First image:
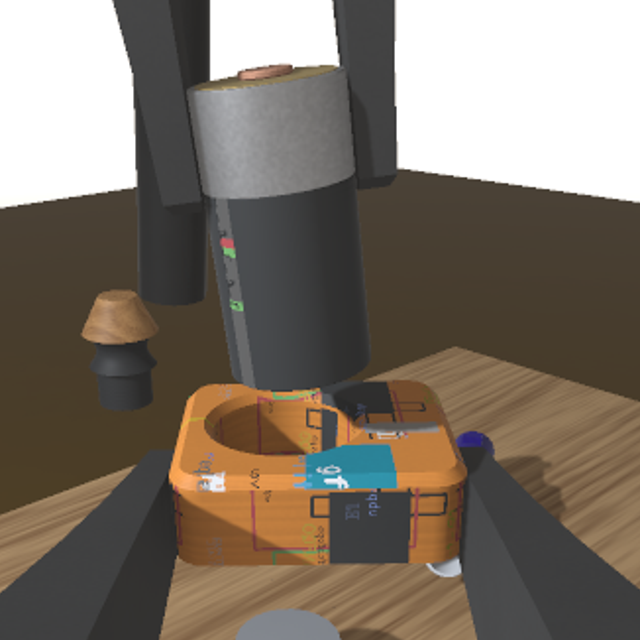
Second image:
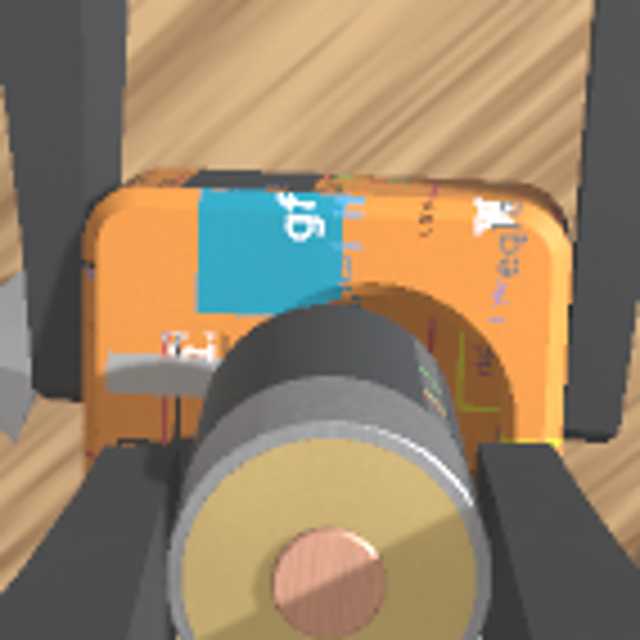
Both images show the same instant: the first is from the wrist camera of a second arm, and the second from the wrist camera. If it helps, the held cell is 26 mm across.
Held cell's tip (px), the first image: [301, 364]
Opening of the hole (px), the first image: [284, 420]
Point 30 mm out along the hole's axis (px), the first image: [281, 267]
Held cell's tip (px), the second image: [327, 427]
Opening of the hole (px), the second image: [370, 424]
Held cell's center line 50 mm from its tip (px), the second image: [328, 580]
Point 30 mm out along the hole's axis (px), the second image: [344, 504]
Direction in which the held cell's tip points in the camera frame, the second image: [0.02, -0.22, 0.98]
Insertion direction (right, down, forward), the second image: [0.12, -0.23, 0.97]
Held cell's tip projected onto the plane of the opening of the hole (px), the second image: [339, 397]
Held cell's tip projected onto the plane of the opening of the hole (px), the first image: [302, 425]
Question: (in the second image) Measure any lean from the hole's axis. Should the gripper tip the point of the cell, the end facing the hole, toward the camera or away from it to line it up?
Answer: Toward the camera
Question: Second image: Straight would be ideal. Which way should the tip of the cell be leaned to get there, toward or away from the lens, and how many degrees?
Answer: Toward the lens, 3°
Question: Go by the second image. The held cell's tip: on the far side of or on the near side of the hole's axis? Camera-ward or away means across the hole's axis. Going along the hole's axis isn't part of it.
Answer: Near side
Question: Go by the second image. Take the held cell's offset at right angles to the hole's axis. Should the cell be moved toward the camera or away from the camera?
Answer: away from the camera
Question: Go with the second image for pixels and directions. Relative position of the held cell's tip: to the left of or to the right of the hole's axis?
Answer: Left
